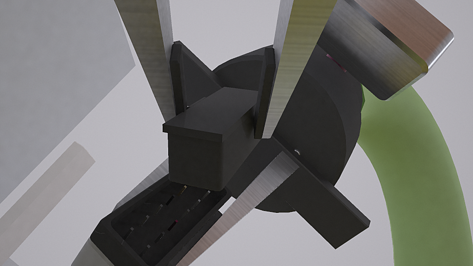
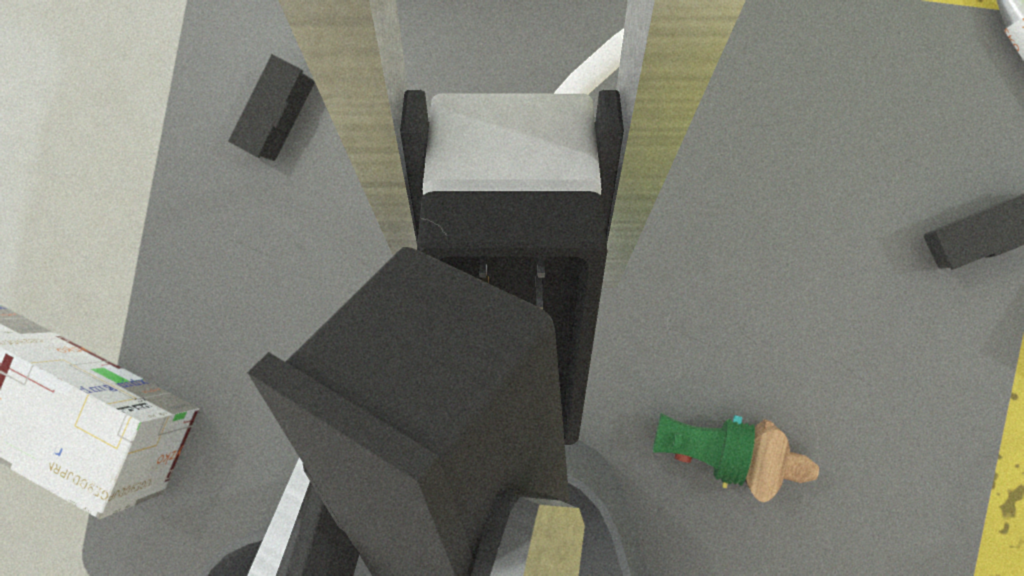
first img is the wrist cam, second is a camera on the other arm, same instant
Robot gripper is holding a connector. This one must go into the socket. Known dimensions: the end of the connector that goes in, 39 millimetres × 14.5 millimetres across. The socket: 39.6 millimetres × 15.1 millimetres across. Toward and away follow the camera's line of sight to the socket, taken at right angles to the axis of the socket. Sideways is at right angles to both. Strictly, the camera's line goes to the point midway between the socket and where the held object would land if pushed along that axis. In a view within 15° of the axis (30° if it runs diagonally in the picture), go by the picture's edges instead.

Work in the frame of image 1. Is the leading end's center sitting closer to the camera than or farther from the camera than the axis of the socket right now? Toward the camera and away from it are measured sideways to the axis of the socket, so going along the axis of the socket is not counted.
farther
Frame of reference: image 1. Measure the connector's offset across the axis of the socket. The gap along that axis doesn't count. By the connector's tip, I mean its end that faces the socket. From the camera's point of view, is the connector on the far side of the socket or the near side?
The far side
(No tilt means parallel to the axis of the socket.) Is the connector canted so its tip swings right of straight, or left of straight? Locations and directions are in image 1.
Right
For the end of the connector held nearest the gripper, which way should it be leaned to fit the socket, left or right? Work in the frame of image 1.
right
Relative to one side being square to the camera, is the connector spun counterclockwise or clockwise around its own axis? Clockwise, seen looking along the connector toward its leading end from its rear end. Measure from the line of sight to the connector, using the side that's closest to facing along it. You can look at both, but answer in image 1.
clockwise
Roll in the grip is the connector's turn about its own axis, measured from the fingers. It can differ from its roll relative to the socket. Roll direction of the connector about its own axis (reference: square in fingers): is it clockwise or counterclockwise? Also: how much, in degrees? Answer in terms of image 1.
clockwise, 21 degrees
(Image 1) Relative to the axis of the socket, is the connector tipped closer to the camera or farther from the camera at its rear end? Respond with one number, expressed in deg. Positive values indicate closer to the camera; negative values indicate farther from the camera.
-5
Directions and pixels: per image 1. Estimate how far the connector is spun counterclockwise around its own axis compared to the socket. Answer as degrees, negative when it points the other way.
7
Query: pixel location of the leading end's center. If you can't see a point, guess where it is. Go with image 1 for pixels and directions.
(221, 155)
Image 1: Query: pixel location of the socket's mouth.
(177, 205)
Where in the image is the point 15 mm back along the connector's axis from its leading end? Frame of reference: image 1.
(223, 107)
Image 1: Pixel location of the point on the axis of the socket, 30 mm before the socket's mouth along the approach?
(236, 135)
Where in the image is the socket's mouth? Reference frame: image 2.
(511, 364)
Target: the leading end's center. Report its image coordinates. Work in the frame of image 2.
(500, 414)
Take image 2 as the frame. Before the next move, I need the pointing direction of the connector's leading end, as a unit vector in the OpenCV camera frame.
[0.57, -0.65, 0.50]
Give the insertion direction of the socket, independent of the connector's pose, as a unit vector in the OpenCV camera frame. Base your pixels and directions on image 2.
[0.00, -0.80, 0.61]
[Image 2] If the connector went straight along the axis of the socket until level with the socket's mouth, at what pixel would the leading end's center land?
(502, 298)
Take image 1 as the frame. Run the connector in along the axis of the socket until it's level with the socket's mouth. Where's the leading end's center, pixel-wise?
(199, 182)
